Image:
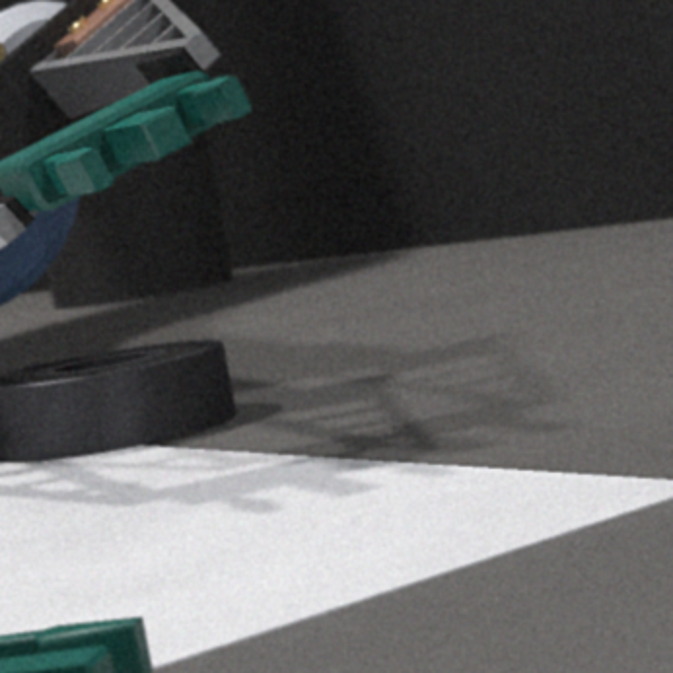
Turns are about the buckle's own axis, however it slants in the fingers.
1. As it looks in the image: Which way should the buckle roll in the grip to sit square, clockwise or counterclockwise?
counterclockwise
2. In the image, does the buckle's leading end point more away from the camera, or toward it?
toward
